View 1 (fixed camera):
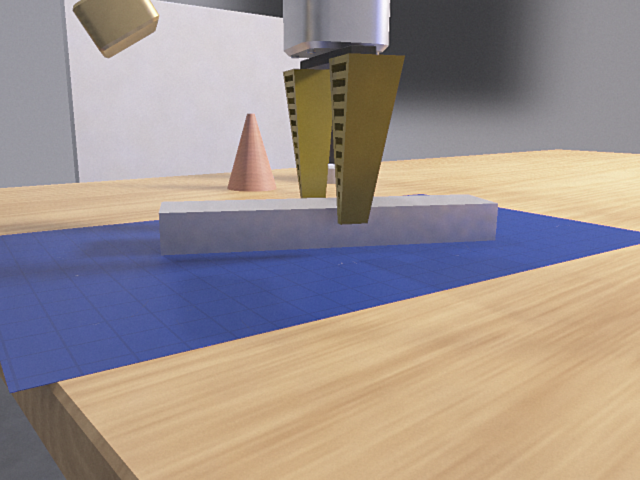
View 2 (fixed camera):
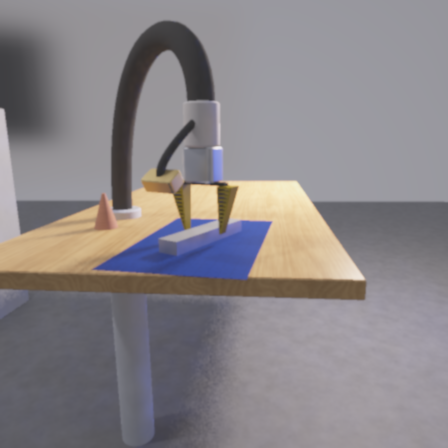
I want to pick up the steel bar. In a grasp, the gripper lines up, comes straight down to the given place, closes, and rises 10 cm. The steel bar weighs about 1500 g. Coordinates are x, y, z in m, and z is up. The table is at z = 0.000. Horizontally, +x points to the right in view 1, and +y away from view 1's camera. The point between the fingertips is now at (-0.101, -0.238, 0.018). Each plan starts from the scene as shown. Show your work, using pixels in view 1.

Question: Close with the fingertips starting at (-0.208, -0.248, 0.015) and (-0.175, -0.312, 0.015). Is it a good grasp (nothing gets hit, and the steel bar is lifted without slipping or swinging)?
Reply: Open fingertips: (152, 218) and (182, 243)
Their height above the table: 0.015 m
Way in: a finger hits the steel bar at (163, 202).
Answer: No.

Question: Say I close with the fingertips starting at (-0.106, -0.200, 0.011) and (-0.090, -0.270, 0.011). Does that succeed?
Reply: Open fingertips: (323, 212) and (351, 234)
Their height above the table: 0.011 m
Way in: clear.
The fingers overlap it by 0.013 m from their tips.
Width at the pads: 0.039 m
Once gripped, the pads press on it head-on.
Weight: about 1500 g
Center of mass: (331, 221), 0.003 m horizontally from the middle of where it's gripped
The pads can hold that.
Answer: Yes
